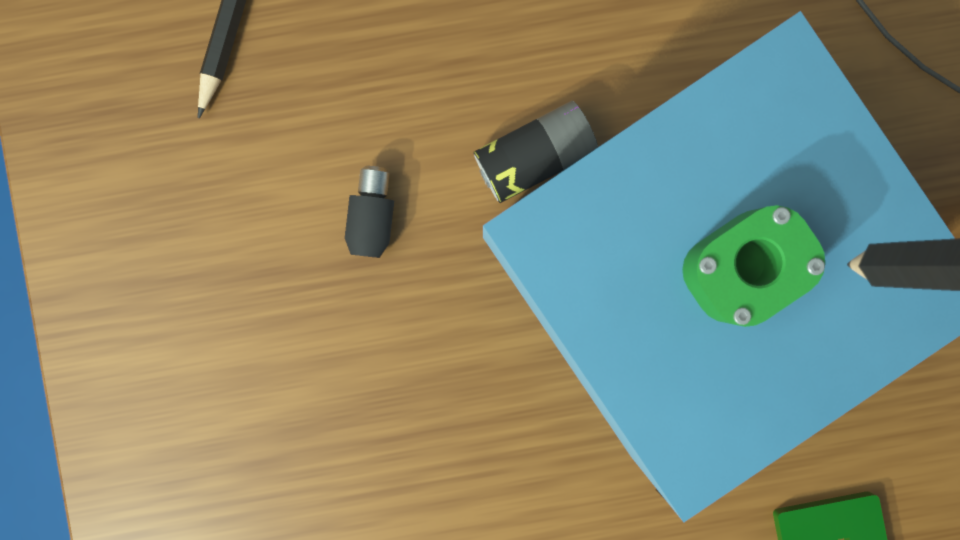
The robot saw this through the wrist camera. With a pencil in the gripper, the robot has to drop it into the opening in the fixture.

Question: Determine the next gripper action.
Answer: It's lined up and straight, so slide it straight in.
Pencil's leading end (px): (849, 264)
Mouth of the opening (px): (759, 262)
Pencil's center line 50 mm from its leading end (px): (949, 264)
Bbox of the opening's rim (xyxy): [736, 239, 783, 285]
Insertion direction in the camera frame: [0.00, 0.01, 1.00]
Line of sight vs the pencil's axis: 21 deg
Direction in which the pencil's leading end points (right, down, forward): [0.00, 0.00, 1.00]
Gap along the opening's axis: 75.4 mm
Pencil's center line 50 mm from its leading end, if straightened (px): (949, 262)
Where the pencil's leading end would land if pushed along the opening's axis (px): (759, 266)
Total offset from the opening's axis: 1.1 mm
